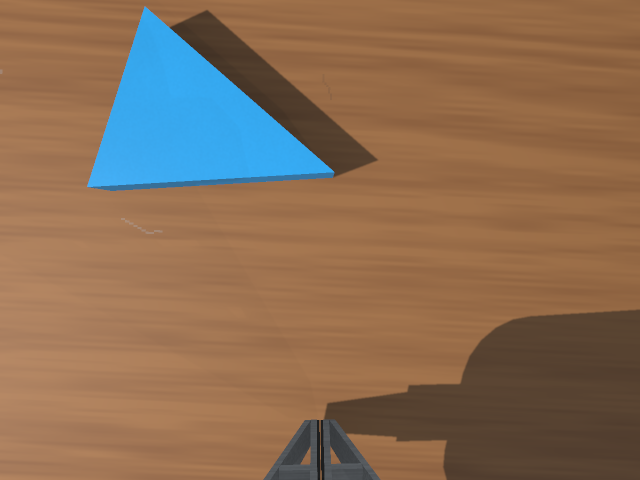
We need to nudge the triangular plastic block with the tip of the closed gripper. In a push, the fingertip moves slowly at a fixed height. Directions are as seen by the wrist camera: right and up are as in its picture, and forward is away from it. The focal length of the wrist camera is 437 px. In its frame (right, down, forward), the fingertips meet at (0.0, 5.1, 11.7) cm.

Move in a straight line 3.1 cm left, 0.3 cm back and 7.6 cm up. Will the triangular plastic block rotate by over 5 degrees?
No
